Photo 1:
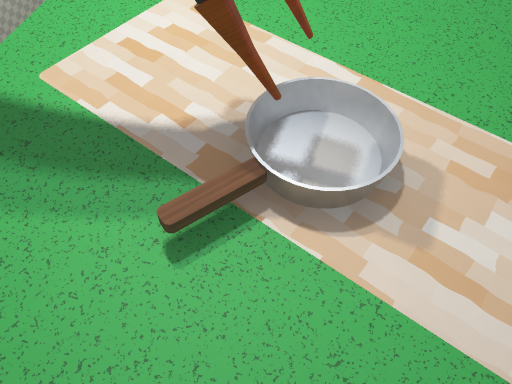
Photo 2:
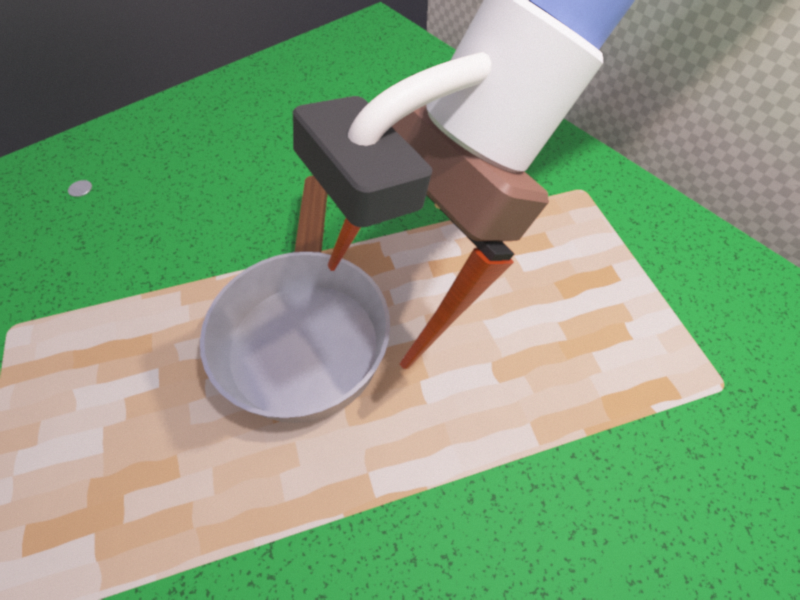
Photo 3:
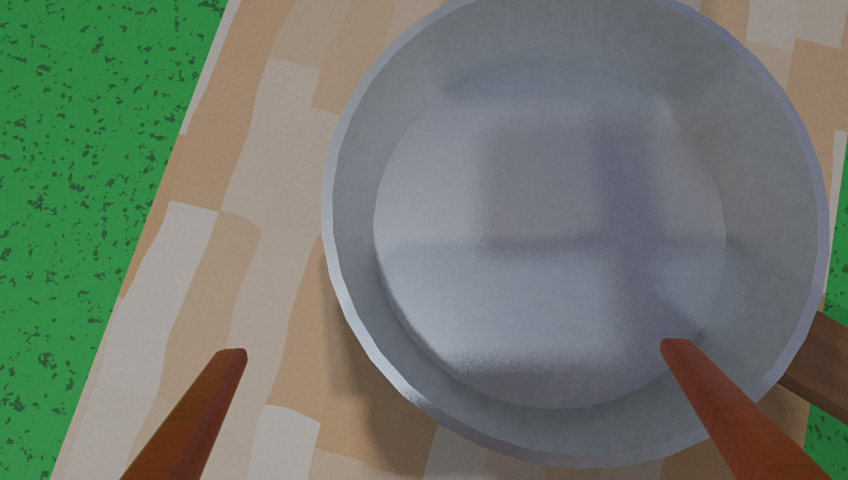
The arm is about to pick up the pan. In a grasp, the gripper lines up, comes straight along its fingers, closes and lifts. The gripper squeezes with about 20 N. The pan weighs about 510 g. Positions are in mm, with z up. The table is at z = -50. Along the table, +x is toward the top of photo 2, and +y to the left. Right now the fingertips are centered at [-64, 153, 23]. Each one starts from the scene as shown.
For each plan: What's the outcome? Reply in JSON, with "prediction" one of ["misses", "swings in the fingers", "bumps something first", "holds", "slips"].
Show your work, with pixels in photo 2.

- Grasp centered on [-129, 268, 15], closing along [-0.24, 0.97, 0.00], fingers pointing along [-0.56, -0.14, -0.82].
Open fingertips: [124, 415] and [267, 383]
Their height above the table: 65 mm
Way in: clear.
Between the pads: nothing. They close 30 mm short of it.
Answer: {"prediction": "misses"}

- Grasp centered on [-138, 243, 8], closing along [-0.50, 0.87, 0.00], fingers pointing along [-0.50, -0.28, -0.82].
Open fingertips: [163, 450] and [297, 382]
Their height above the table: 58 mm
Way in: clear.
Between the pads: nothing. They close 21 mm short of it.
Answer: {"prediction": "misses"}
